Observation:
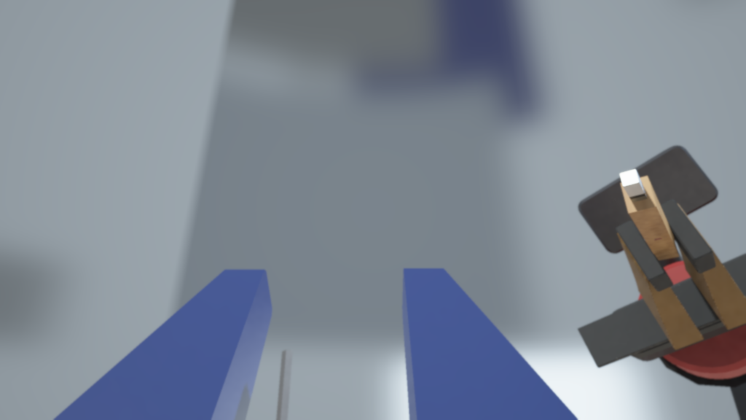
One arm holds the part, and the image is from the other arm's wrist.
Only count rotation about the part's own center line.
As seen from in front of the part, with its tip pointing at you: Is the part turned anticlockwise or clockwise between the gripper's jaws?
Clockwise
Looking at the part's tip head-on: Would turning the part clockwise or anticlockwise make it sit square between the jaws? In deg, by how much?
16.4 degrees anticlockwise
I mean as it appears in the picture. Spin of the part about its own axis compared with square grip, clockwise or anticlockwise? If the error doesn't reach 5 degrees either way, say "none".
Clockwise
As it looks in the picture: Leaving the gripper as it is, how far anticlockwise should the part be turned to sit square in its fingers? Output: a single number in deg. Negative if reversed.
16.4
